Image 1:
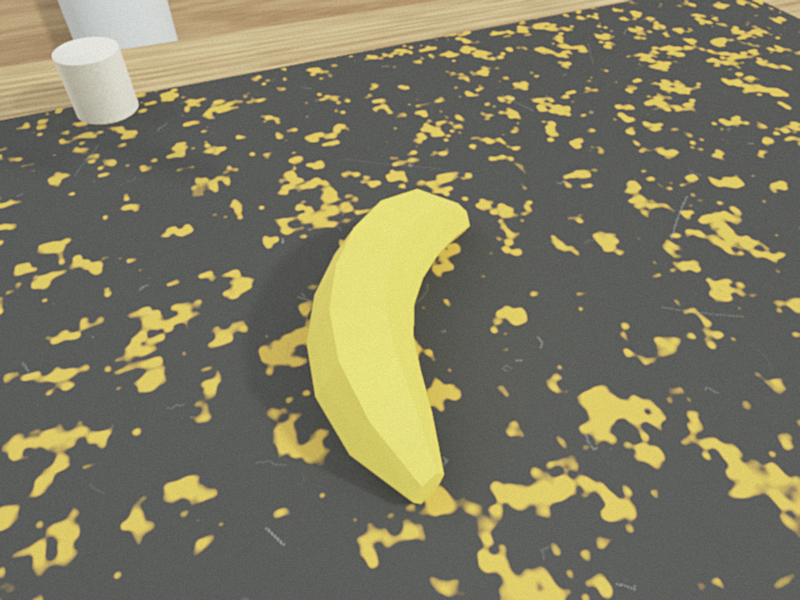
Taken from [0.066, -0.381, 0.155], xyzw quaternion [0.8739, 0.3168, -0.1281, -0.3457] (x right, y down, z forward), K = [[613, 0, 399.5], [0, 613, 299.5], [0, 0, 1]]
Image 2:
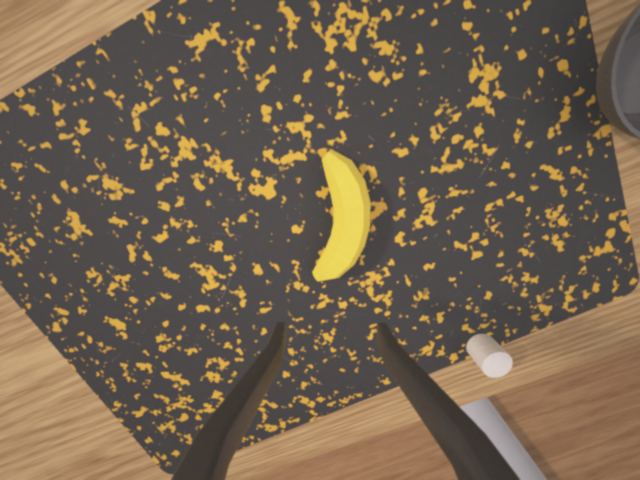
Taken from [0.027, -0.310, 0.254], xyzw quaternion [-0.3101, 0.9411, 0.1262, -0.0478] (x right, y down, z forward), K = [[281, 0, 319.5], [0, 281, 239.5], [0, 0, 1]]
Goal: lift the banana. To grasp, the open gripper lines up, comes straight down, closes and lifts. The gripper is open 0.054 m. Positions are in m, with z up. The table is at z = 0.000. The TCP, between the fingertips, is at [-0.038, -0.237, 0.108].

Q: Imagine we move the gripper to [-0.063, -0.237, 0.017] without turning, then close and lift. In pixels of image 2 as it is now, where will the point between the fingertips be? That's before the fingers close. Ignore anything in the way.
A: [347, 289]

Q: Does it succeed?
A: No.
